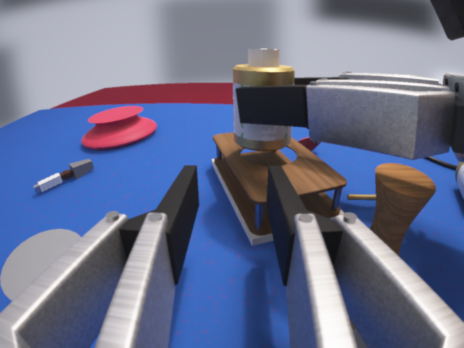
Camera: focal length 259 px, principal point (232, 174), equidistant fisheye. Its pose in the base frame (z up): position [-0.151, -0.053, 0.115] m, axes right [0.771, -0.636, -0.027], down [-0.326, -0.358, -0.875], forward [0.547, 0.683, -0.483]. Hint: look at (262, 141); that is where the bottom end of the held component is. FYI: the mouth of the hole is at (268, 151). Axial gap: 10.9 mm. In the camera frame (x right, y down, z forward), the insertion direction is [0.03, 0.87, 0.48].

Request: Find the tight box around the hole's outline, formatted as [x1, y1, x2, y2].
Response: [240, 141, 297, 164]

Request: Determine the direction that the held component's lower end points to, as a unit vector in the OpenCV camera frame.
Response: [0.02, 0.88, 0.47]

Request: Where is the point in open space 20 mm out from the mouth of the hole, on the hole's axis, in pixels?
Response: (269, 128)

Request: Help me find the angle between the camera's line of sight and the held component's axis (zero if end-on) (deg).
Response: 69 degrees

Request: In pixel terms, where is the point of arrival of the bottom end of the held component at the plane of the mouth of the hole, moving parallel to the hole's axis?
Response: (261, 154)

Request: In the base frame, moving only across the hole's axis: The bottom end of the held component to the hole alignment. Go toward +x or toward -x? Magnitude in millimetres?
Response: +x, 7.5 mm

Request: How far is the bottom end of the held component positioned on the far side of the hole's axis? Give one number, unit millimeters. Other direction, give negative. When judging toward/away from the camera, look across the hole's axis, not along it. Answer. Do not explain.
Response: -5.2

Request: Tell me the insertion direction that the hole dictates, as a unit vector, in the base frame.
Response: [0.00, 0.00, -1.00]

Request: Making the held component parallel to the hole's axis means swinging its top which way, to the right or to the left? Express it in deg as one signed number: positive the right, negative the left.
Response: -1

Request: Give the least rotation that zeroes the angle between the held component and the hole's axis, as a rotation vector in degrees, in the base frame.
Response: [0, -1, 0]
